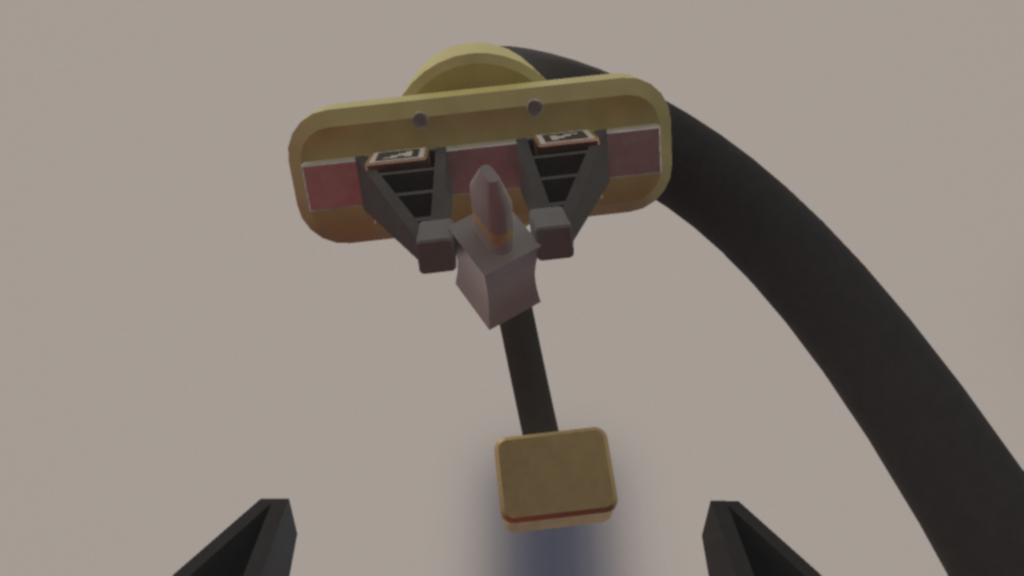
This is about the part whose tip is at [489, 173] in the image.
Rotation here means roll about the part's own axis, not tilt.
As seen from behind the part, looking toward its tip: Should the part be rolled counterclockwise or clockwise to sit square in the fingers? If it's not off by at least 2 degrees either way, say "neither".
Counterclockwise

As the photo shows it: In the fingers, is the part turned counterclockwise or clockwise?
Counterclockwise

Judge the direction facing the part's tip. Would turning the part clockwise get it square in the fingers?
Yes
